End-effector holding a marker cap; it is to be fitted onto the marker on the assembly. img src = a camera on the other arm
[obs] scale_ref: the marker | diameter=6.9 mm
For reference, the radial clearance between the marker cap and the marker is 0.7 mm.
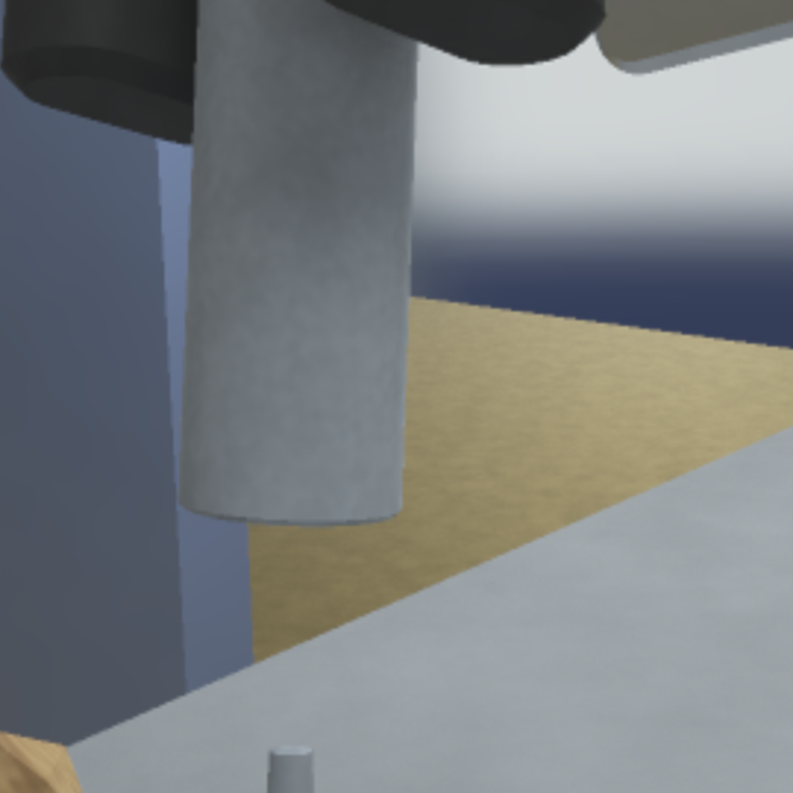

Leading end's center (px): (289, 509)
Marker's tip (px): (290, 750)
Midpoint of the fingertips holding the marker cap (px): (284, 71)
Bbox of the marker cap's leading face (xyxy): [177, 493, 401, 527]
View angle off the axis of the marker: 77.5°
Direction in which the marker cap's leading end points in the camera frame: [-0.04, 1.00, -0.03]
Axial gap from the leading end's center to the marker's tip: 11.5 mm
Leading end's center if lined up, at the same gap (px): (290, 509)
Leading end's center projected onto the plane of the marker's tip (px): (289, 750)
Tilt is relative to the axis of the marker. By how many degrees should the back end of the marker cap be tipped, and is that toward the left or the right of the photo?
2.2°, toward the left.
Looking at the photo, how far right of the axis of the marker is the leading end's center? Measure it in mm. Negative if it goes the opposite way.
-0.1
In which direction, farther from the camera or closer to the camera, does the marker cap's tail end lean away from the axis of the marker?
Closer
